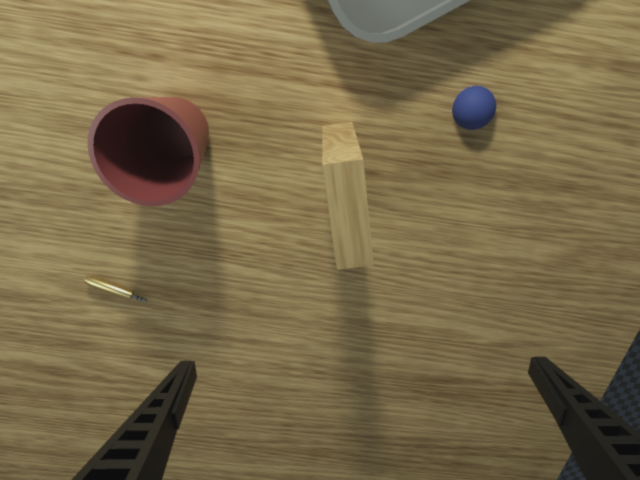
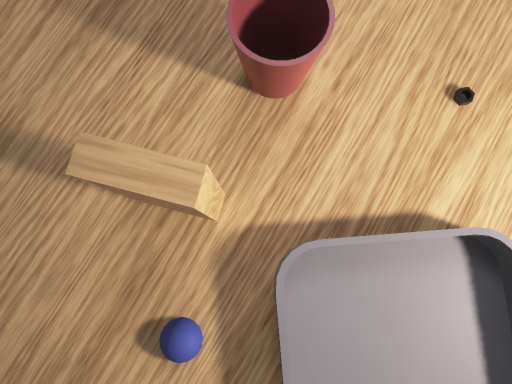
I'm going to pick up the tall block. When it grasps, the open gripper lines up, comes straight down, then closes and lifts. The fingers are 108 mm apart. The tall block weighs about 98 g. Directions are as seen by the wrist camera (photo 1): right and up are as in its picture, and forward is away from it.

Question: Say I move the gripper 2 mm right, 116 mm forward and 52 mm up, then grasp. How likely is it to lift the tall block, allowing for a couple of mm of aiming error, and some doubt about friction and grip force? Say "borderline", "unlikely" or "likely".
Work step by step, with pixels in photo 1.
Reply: Open fingertips: [253, 222] and [441, 219]
Their height above the table: 112 mm
Way in: clear.
Between the pads: nothing. They close 6 mm short of it.
Answer: unlikely
